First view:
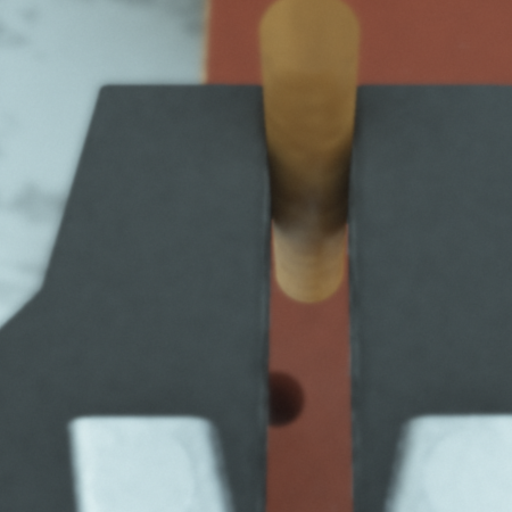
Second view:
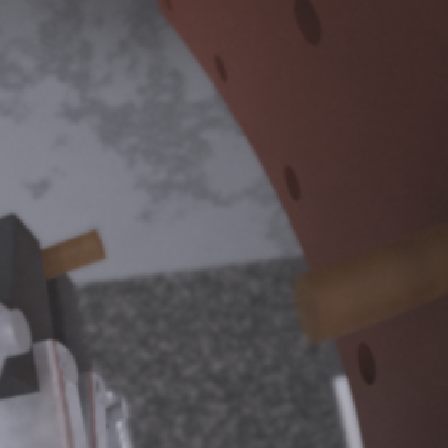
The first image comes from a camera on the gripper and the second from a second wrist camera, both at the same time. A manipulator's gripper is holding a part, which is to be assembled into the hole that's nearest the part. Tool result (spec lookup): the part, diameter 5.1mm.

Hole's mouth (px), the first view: (276, 398)
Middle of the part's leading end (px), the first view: (309, 270)
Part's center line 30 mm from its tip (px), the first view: (309, 33)
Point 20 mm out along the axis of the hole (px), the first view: (295, 328)
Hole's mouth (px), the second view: (292, 183)
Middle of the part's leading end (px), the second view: (100, 244)
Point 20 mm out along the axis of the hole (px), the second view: (181, 216)
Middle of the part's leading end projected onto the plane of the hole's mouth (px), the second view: (293, 187)
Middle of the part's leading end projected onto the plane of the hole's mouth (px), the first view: (273, 405)

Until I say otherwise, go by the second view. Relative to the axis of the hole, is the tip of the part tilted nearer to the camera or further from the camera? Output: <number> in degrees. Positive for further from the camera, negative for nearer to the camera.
-5

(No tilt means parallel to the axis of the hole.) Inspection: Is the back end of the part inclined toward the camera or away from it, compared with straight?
The back end is inclined 5° away from the camera.

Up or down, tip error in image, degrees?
Up 4°

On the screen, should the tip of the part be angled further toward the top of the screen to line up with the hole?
No
